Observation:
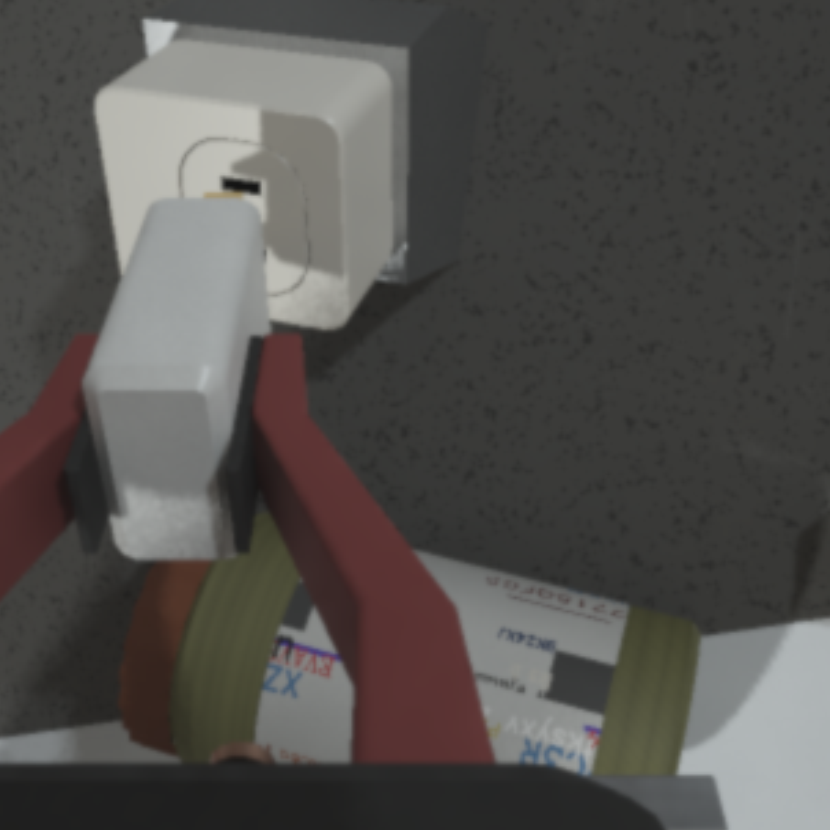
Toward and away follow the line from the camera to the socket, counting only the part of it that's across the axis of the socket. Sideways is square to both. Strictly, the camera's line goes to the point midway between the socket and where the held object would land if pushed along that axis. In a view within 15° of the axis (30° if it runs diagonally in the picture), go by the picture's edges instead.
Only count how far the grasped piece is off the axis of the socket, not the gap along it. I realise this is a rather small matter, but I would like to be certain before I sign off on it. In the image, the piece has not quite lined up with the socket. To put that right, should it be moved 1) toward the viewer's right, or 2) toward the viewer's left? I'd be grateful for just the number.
1
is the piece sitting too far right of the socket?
no
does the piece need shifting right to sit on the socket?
yes
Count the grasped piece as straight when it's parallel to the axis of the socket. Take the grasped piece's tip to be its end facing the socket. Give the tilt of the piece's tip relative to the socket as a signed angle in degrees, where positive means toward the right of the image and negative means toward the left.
-14°
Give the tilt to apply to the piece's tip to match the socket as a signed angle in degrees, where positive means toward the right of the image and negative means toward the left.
+14°
